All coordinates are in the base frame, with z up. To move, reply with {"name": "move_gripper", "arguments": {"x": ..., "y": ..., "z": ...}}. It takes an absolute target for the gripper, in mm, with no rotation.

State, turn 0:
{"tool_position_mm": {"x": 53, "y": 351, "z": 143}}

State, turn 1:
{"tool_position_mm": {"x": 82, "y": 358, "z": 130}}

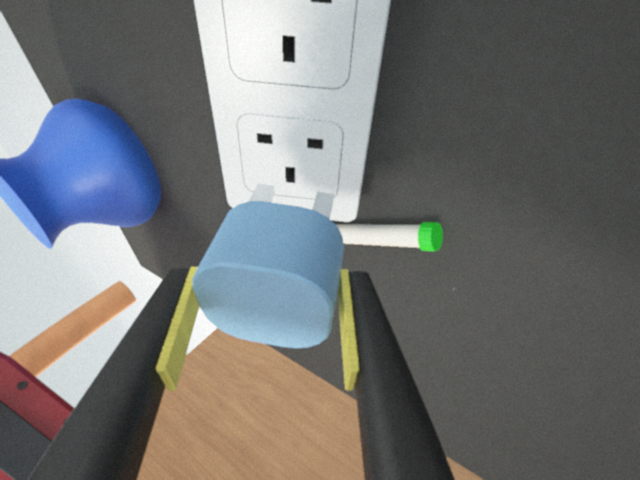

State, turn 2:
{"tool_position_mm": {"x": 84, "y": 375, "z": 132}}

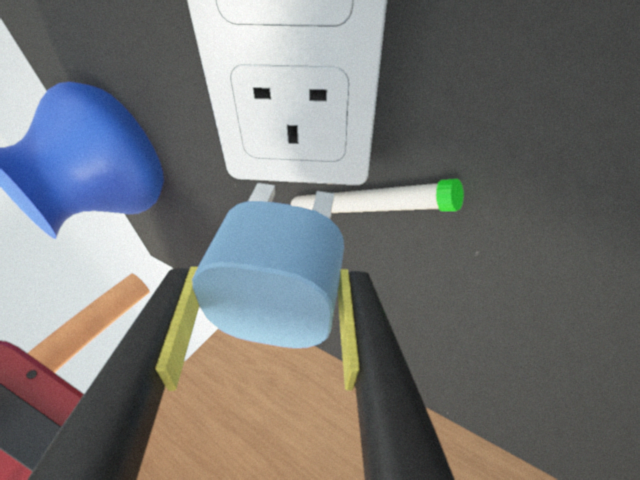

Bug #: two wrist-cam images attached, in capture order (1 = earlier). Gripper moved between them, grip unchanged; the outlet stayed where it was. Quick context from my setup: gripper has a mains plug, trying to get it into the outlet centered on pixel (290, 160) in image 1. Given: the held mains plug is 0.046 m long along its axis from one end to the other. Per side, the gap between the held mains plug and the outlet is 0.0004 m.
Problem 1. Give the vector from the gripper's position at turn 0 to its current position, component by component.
{"x": 31, "y": 24, "z": -11}
